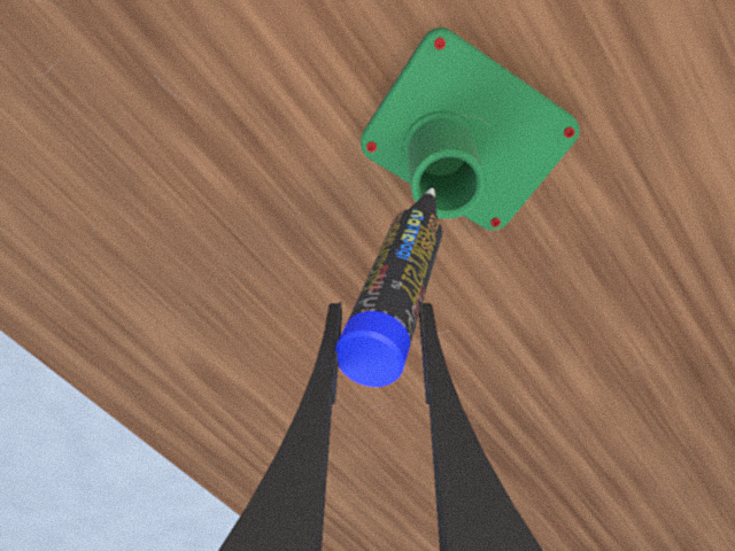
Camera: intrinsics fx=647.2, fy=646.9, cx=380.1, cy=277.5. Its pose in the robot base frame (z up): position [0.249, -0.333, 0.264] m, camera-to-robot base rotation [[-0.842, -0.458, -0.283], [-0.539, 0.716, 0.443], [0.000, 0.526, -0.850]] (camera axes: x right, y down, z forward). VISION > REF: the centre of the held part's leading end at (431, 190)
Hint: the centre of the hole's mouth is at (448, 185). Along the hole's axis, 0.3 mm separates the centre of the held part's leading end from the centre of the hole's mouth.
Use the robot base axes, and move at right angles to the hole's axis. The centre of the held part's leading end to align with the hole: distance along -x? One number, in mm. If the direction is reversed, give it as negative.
4.2
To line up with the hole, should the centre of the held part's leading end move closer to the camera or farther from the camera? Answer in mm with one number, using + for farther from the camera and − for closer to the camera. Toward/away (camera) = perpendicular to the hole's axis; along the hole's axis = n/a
-0.2
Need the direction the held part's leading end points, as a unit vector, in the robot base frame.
[-0.18, -0.12, -0.98]
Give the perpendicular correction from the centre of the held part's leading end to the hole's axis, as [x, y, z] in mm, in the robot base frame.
[-4.2, -4.6, 0.0]
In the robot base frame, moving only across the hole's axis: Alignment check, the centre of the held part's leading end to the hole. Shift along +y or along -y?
-y
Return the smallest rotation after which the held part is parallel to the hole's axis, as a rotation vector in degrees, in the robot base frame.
[7, -10, 0]
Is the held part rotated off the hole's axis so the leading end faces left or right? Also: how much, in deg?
right, 12°
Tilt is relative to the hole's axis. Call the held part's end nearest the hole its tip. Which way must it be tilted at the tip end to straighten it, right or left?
left
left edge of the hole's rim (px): (420, 191)
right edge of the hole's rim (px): (477, 179)
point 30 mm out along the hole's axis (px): (456, 223)
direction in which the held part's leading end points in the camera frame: [0.22, -0.52, 0.83]
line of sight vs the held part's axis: 25°
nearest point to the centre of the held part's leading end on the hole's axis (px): (448, 186)
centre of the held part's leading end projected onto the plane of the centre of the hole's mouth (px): (431, 189)
